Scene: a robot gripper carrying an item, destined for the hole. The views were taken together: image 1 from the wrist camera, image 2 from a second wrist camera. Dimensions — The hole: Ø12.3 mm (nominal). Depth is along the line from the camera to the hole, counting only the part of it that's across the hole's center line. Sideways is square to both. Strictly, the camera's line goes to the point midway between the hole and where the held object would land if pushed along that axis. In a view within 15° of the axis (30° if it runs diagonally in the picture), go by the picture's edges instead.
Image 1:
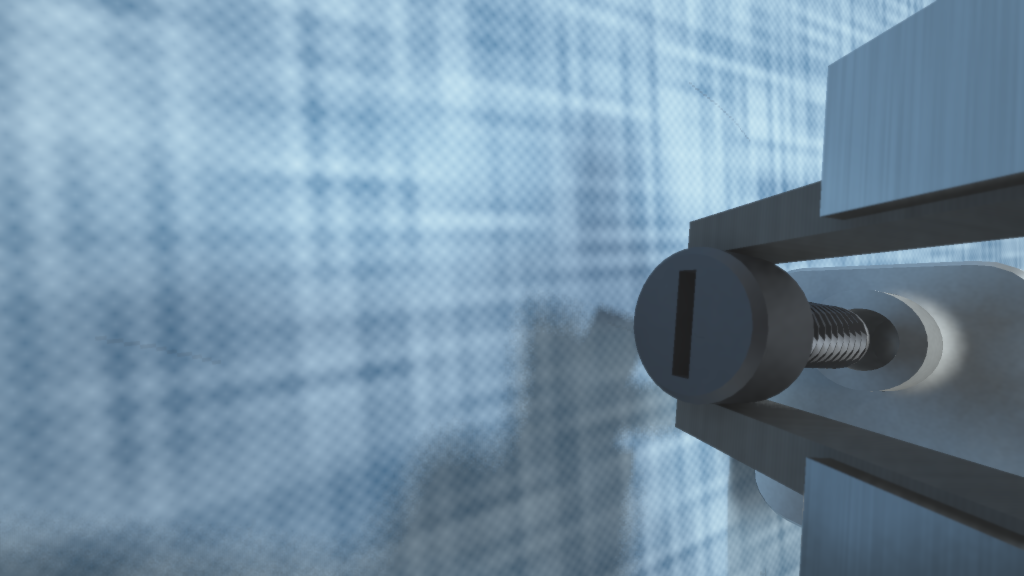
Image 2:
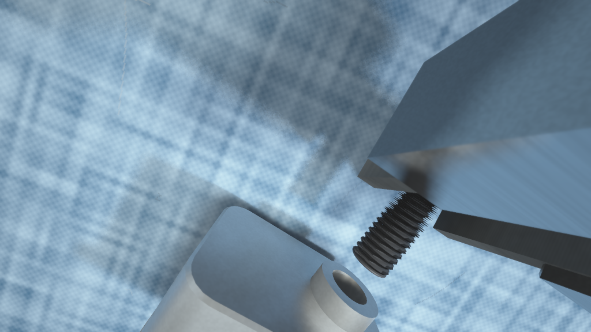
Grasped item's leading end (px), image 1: [832, 337]
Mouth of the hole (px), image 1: [858, 339]
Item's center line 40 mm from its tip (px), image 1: [683, 323]
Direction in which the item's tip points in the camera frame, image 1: [0.89, 0.10, 0.44]
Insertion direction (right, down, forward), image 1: [0.89, 0.10, 0.44]
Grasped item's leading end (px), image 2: [368, 262]
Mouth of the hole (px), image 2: [349, 286]
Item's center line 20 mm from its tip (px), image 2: [411, 209]
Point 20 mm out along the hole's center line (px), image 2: [391, 234]
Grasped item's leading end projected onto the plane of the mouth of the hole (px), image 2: [349, 285]
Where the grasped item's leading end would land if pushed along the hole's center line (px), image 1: [857, 339]
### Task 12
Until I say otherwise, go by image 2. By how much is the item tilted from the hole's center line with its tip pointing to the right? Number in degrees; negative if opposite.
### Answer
0
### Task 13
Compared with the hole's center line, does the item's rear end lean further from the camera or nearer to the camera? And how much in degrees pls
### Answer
0 degrees
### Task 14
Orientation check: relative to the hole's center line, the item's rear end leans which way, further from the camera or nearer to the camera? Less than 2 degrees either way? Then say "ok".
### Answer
ok
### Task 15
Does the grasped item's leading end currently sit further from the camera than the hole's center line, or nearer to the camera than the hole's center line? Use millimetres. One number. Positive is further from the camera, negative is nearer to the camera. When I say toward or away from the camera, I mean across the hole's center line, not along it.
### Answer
0.1
